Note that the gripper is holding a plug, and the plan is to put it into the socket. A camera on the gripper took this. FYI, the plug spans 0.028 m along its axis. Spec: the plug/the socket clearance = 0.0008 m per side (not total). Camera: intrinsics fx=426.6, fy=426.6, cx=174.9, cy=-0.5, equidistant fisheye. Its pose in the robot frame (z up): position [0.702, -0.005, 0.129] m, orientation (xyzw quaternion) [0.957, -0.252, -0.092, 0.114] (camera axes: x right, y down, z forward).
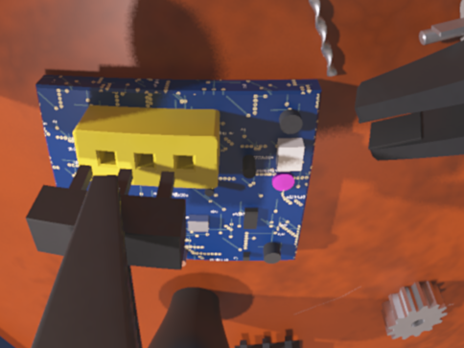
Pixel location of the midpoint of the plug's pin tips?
[126, 173]

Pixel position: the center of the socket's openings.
[145, 161]

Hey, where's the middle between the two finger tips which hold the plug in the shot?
[112, 218]

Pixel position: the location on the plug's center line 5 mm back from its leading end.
[122, 184]

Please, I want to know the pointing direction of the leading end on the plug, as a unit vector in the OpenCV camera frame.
[0.11, -0.31, 0.94]

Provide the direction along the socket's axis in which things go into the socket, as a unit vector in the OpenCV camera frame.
[0.12, -0.26, 0.96]

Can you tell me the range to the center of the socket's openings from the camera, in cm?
13.2 cm

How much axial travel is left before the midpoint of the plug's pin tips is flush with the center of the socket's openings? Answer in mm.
8.8 mm

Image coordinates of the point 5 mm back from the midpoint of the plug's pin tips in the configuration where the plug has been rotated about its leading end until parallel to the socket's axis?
[122, 183]

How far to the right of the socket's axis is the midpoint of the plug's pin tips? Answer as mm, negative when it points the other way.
-4.1

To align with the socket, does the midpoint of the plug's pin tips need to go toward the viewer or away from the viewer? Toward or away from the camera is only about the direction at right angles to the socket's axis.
away

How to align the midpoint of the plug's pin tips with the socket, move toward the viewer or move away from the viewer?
away

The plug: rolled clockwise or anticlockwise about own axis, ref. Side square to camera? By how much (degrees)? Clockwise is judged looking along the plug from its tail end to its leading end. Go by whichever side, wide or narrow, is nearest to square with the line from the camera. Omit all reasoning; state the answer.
anticlockwise, 18.2°

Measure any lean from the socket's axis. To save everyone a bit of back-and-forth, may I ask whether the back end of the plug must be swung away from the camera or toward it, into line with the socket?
Toward

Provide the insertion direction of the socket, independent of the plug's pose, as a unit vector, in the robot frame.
[0.00, 0.00, -1.00]

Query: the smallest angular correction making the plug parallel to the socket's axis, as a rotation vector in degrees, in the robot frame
[-3, 1, 0]
